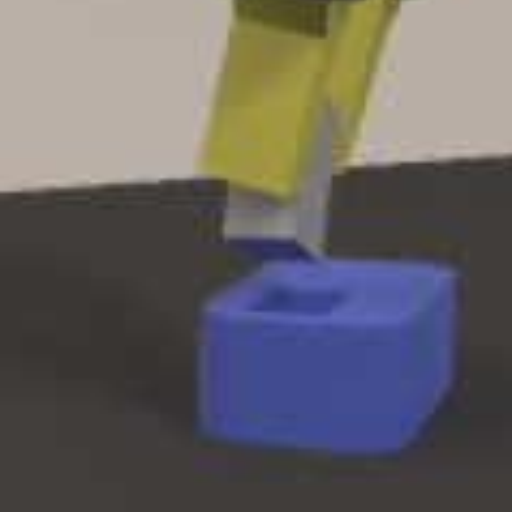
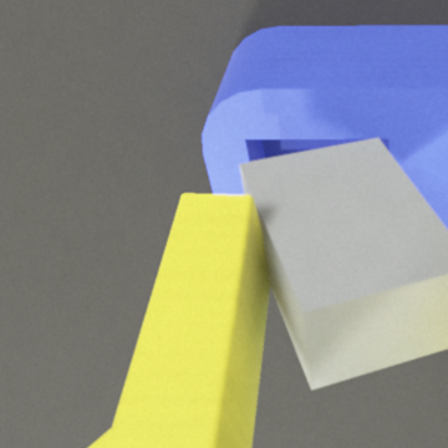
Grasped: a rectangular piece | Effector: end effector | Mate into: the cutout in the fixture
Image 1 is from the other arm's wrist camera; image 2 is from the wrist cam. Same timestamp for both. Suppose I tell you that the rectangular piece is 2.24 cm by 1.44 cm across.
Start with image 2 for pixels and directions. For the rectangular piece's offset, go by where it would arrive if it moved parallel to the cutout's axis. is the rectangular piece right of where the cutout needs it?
no
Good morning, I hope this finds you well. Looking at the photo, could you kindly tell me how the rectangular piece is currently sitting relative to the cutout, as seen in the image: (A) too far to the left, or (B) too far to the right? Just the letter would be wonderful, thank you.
A
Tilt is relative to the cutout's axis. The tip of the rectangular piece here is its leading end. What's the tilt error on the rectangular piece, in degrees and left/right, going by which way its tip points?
21° left
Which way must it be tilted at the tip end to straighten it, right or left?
right
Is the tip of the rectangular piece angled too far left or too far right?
Too far left
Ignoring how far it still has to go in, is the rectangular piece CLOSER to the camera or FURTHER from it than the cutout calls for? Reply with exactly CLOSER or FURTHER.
CLOSER
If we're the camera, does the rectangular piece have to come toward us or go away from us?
away from us
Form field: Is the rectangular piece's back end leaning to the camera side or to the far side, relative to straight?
The back end leans 5° to the camera side.
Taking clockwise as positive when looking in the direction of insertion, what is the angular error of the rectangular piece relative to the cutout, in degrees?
2°
